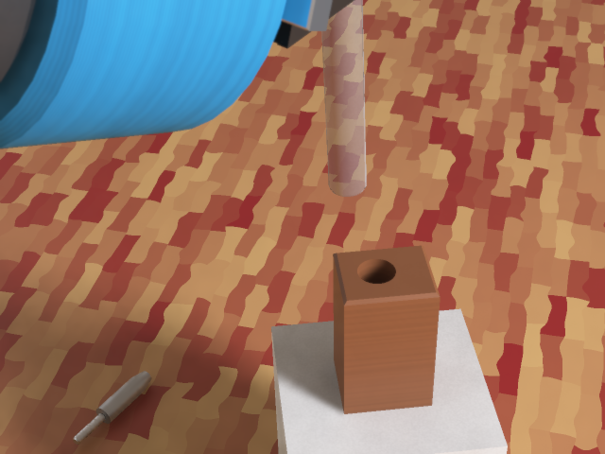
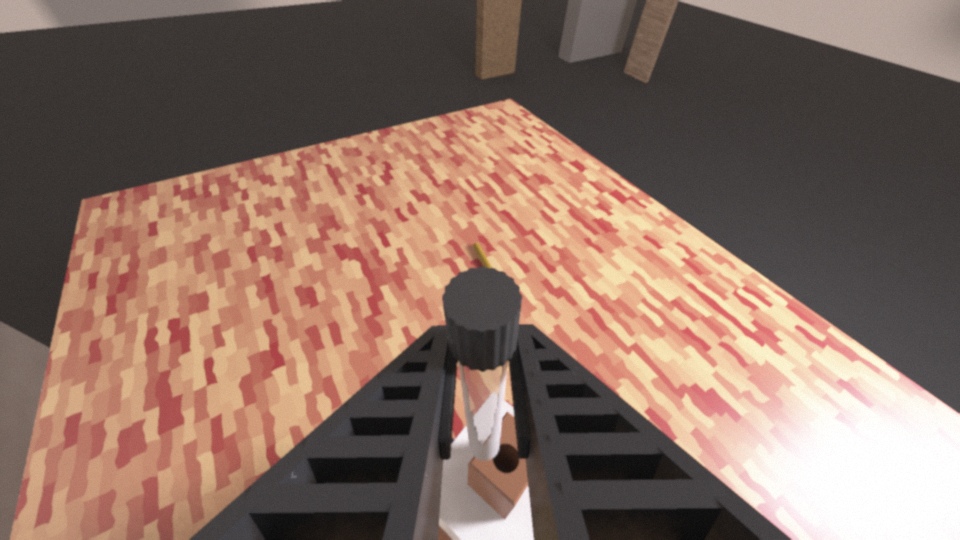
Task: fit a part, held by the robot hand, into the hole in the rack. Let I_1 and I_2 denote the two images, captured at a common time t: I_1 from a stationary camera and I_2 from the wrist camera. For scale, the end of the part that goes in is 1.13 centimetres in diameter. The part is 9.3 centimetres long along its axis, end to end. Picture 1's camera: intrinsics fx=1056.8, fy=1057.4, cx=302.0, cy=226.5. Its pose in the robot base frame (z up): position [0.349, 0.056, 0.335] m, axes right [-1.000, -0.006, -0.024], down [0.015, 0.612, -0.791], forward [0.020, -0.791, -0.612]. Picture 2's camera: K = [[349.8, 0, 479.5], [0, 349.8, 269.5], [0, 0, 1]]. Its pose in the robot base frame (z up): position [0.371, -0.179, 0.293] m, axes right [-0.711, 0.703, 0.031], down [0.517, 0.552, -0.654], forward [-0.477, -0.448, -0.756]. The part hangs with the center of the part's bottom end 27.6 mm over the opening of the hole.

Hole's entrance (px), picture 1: (376, 271)
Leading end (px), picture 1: (347, 187)
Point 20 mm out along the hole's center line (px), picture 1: (377, 219)
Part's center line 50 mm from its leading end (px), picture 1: (342, 33)
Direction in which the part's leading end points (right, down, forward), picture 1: [0.05, 0.81, 0.58]
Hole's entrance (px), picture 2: (506, 458)
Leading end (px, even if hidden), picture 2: (484, 444)
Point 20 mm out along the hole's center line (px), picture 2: (510, 445)
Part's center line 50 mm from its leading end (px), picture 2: (483, 392)
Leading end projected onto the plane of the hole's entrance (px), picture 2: (481, 462)
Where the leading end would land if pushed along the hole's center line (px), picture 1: (347, 258)
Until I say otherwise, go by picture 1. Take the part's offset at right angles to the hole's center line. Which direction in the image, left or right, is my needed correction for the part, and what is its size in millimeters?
Right, 9.1 mm
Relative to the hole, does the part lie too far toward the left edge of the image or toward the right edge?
It lies too far toward the left edge.
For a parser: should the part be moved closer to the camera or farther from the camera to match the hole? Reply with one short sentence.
It should be moved closer to the camera.
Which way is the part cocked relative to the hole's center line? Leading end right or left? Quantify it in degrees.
Right, 2 deg
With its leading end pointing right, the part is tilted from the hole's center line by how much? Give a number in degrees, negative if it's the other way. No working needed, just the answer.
2
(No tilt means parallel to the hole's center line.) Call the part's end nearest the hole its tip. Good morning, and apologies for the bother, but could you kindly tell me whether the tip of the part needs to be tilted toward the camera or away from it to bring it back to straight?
Away
